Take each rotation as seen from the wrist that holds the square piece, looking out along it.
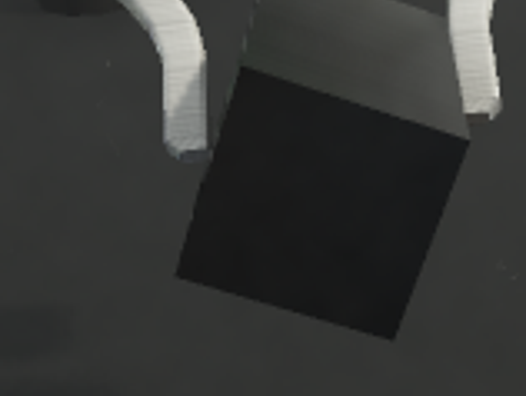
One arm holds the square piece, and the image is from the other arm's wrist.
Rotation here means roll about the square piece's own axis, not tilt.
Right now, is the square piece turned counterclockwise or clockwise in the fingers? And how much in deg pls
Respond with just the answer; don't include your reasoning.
counterclockwise, 26.7 deg
